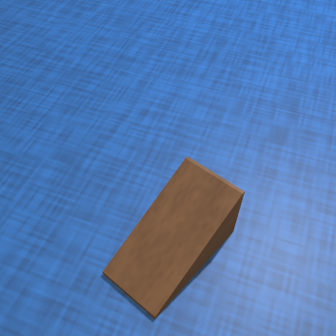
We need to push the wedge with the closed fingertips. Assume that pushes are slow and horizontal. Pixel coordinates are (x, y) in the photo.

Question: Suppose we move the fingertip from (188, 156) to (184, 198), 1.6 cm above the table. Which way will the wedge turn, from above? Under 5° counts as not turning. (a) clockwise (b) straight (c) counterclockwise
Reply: b
